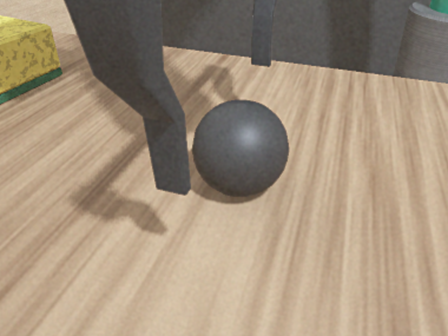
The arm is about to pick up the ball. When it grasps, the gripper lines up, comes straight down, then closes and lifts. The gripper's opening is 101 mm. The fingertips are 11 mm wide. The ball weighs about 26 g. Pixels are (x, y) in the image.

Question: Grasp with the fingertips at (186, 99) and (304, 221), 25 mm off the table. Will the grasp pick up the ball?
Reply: Yes
